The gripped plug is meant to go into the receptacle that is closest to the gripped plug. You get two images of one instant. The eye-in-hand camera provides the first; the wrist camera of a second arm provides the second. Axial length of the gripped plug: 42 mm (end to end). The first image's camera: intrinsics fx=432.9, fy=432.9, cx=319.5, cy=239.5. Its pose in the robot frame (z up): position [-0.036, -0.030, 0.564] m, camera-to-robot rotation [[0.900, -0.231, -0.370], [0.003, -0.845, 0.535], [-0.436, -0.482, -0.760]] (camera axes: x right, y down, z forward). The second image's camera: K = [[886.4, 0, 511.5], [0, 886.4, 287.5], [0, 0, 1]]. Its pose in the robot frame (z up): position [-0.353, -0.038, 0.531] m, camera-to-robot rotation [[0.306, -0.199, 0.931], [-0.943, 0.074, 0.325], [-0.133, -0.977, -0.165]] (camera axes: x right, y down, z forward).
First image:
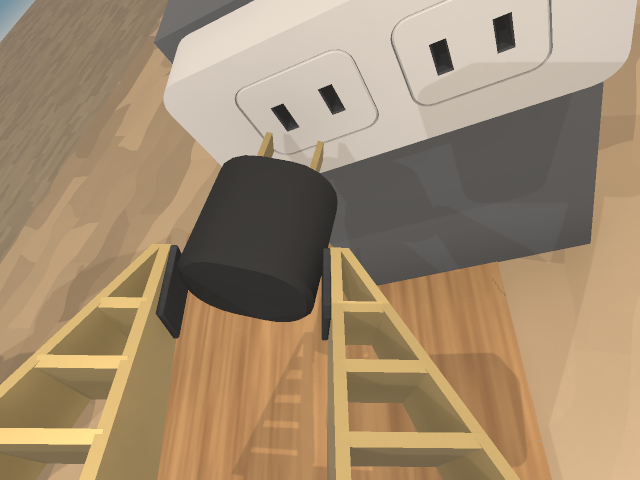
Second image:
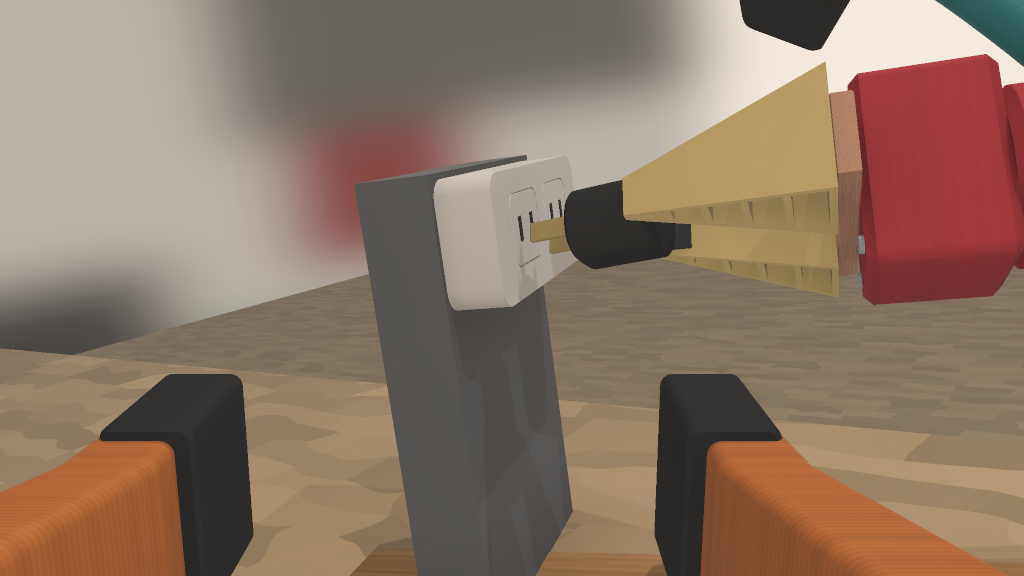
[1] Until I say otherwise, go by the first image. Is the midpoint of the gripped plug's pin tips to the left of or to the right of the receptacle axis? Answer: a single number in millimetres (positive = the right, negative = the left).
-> -2.8
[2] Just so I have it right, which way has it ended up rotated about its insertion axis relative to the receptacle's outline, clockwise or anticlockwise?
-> Clockwise
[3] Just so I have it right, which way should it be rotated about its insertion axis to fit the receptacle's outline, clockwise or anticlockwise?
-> Anticlockwise
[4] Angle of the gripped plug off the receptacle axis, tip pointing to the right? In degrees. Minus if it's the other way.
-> +12
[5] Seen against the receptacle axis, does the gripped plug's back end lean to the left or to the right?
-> Left
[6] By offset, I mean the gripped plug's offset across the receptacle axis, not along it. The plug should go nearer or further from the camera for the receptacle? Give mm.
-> Nearer, 6.4 mm.
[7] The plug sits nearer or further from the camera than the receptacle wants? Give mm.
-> Further, 6.4 mm.
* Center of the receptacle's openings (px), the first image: (308, 109)
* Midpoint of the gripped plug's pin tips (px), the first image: (295, 145)
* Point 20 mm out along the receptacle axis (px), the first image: (306, 172)
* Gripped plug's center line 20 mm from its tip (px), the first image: (274, 207)
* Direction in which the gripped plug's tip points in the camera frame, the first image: [0.21, -0.81, 0.55]
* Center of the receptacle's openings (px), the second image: (526, 226)
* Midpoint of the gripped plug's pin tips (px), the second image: (540, 239)
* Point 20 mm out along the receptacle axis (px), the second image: (584, 220)
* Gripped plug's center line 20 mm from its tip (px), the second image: (595, 228)
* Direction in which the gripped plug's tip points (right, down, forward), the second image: [-0.86, 0.15, 0.50]
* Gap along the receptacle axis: 5.9 mm
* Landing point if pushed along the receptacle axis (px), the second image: (523, 240)
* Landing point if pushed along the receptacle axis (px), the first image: (296, 128)
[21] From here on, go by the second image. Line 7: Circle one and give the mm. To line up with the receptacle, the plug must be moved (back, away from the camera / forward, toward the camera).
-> Back, away from the camera, 5.0 mm
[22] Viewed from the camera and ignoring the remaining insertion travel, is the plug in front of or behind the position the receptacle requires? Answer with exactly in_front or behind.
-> in_front
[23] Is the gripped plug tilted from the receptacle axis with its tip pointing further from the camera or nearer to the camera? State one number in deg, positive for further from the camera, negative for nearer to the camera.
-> +11
